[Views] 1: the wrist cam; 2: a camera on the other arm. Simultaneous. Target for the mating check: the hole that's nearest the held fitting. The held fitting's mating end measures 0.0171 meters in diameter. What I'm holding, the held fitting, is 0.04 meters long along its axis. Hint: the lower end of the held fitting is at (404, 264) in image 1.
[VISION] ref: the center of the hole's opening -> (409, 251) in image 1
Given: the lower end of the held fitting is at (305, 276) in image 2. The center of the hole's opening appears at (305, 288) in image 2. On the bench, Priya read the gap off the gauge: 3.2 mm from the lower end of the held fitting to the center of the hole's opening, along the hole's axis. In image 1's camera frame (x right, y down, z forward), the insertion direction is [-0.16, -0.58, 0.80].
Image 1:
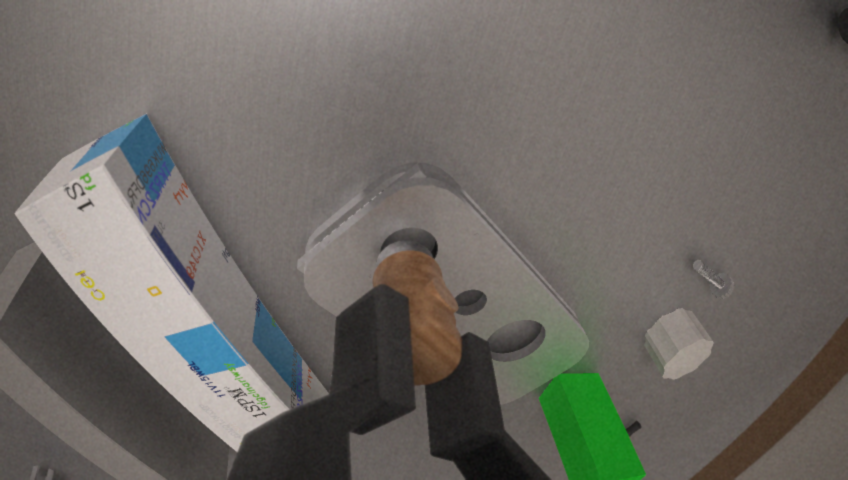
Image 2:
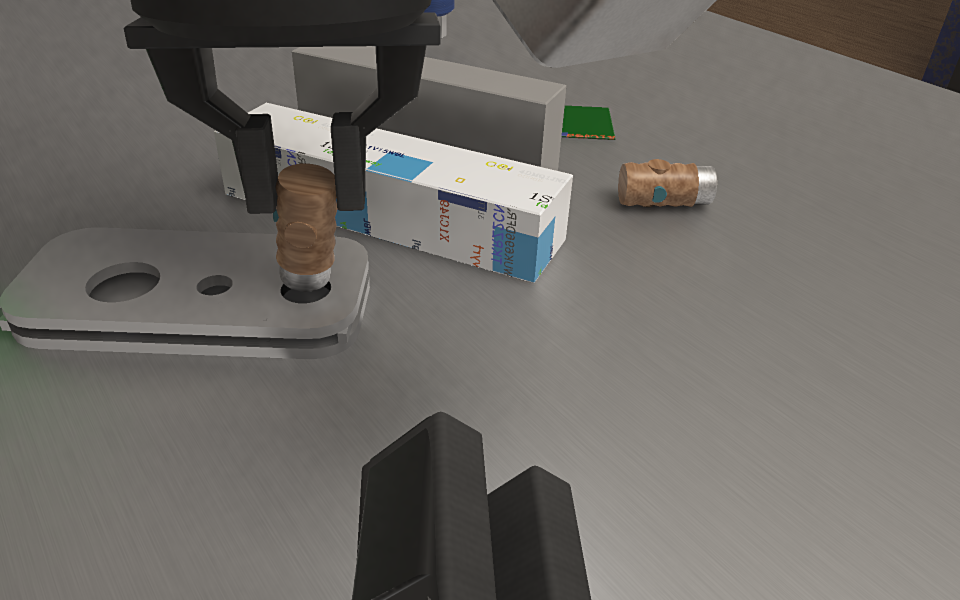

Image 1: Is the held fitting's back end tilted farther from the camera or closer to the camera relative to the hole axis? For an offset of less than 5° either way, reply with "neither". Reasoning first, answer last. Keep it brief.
Tip at (404, 264)
30 mm back along its center line: (416, 329)
If it were straight, that would be at (420, 342)
The difference has a component of 12.4 px closer to the camera
At about 2.63 px/mm, that's 12.4 / 2.63 = 4.7 mm
Its back end leans asin(4.7 / 30) = 9° that way, so its tip points farther from the camera
=> Closer
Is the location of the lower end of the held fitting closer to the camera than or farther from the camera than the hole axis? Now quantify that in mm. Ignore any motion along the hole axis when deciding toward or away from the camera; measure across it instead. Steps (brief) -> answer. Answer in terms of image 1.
Image 1: tip at (404, 264), hole at (409, 251)
Image 2: tip at (305, 276), hole at (305, 288)
Let g be the gap along the axis, d the offset away from image 1's camera, and s the offset to the right in image 1
s ≈ -2.1 mm
In image 1 it looks 3.5 mm out along the axis: 0.64 g + 0.77 d + 0.01 s = 3.5
In image 2 it looks 0.2 mm across the axis (right is positive): -0.69 d - 0.73 s = 0.2
Solving: g = 3.2 mm, d = 1.9 mm
=> 1.9 mm farther
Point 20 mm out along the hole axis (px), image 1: (419, 298)
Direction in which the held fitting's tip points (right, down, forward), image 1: [-0.12, -0.45, 0.89]
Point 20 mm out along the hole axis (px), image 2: (299, 239)
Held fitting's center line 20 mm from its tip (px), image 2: (306, 230)
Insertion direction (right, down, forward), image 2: [-0.03, 0.80, 0.60]
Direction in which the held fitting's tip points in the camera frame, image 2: [-0.17, 0.74, 0.65]
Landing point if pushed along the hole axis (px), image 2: (305, 283)
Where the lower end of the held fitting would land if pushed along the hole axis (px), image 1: (403, 257)
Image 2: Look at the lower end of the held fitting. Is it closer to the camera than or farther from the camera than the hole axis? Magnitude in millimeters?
2.8 mm farther
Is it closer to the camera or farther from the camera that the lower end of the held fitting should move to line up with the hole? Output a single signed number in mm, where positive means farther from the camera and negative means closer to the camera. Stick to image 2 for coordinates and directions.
-2.8
